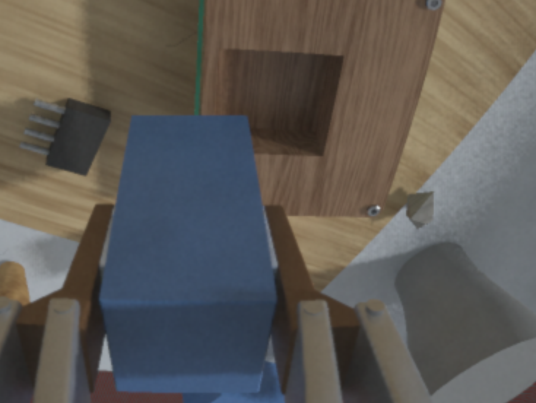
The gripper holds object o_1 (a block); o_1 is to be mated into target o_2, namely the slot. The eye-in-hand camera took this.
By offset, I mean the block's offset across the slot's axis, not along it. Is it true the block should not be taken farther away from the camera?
Yes
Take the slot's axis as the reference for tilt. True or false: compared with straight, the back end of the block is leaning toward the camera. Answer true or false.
true
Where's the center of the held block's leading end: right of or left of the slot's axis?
Left
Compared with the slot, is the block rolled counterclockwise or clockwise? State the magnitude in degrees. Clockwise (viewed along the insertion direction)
2 degrees counterclockwise
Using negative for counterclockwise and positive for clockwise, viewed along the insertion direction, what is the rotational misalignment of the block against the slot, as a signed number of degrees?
-2°
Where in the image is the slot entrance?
(275, 105)
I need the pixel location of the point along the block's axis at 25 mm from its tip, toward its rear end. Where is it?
(189, 203)
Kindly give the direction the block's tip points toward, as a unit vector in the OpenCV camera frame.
[0.01, -0.61, 0.79]
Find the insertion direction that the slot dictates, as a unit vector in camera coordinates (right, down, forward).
[0.01, -0.65, 0.76]
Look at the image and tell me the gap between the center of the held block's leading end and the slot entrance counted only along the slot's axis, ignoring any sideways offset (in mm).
20
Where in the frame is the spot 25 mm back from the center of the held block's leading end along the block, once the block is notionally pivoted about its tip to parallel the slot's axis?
(189, 205)
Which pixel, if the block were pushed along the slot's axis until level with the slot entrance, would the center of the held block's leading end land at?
(189, 132)
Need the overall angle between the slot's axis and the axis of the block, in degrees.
3
